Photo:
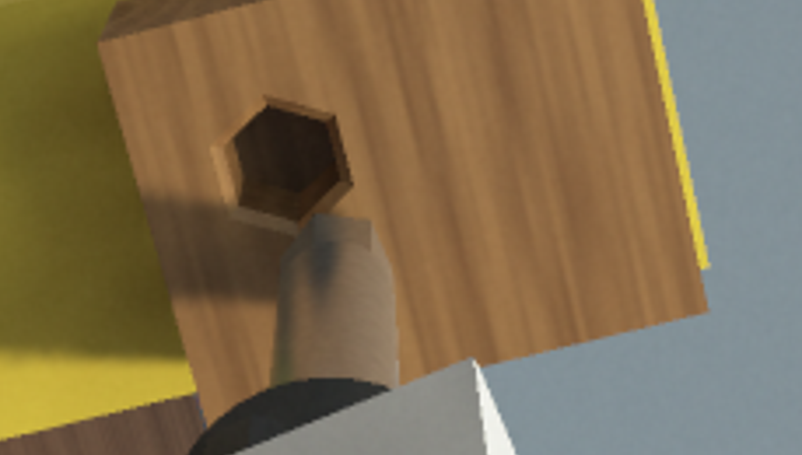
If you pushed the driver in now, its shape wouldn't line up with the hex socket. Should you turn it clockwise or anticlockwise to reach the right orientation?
Turn it clockwise.
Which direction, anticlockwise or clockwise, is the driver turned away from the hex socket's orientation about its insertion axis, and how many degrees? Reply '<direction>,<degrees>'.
anticlockwise,9
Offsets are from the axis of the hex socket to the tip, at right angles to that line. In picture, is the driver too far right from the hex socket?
Yes
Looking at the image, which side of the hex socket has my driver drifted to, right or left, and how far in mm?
Right, 4 mm
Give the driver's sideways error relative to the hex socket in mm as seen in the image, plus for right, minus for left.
+4 mm
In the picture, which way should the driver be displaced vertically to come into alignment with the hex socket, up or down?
Up
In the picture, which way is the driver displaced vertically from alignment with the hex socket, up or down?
Down
